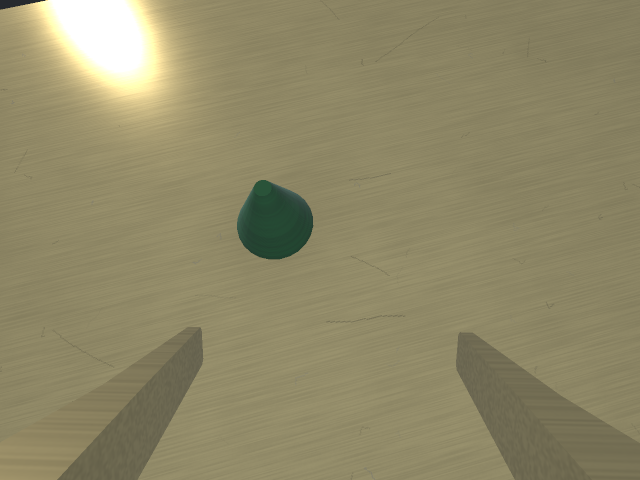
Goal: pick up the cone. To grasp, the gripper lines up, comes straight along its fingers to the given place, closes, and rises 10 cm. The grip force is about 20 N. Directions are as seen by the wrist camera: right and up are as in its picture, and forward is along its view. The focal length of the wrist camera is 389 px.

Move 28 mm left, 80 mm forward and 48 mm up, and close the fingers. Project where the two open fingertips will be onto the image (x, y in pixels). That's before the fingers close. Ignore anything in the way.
(195, 209) and (346, 210)

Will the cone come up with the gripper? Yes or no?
Yes

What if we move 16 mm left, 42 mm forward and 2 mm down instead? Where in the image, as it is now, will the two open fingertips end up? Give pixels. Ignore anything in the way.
(195, 321) and (382, 324)

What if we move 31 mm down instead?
(202, 446) and (457, 453)

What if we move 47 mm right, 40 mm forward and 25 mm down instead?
(348, 380) and (539, 384)

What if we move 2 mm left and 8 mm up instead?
(196, 316) and (450, 321)

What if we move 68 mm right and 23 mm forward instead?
(409, 327) and (624, 331)

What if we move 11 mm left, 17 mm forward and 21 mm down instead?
(186, 392) and (408, 397)

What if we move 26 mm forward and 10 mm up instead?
(223, 298) and (432, 301)
